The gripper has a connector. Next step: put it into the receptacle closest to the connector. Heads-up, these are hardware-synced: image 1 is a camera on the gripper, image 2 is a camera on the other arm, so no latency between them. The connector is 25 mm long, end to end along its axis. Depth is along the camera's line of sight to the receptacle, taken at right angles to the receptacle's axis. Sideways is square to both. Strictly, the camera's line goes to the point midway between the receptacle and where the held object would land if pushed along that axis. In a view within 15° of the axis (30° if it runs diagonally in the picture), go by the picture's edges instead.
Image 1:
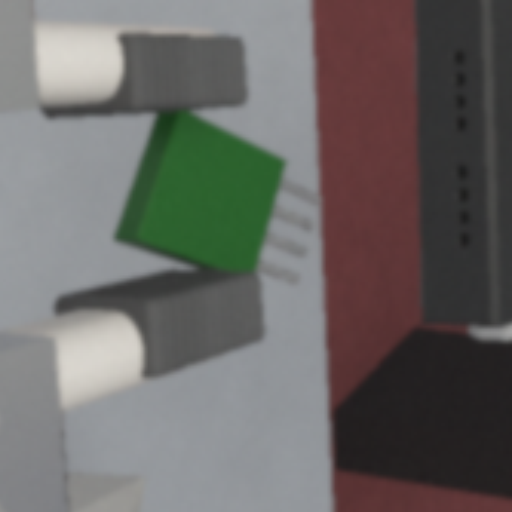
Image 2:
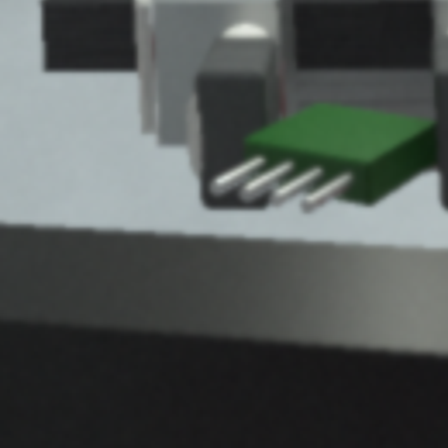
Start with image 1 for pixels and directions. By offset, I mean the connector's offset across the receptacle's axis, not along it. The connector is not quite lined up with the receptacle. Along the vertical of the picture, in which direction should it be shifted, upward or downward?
Upward
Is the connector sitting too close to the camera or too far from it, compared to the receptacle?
Too far
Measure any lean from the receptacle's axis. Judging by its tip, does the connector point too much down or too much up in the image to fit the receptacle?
down
